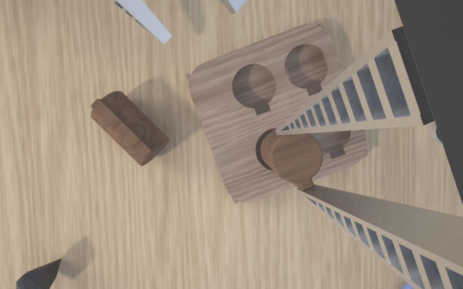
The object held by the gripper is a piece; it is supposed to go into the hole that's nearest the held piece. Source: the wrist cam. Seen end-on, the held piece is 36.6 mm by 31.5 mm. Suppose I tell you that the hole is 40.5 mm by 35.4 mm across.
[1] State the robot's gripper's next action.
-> Shift the piece 2 mm left. Then slide it straight in.
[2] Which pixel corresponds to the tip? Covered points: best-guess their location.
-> (280, 149)
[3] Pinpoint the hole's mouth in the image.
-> (277, 149)
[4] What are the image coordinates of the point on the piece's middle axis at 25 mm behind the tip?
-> (286, 152)
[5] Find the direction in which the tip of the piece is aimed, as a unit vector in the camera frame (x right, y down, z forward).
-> [0.01, -0.06, 1.00]
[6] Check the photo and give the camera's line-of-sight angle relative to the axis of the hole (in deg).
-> 11°
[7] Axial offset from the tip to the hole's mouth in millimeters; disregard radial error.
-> Hard to tell when looking along the axis: probably 0 to 14 mm. A look from the side would settle it.
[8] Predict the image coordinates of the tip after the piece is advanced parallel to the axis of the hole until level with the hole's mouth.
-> (279, 149)
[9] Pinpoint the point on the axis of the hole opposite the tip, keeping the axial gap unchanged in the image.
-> (277, 149)
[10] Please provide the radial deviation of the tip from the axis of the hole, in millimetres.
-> 2 mm
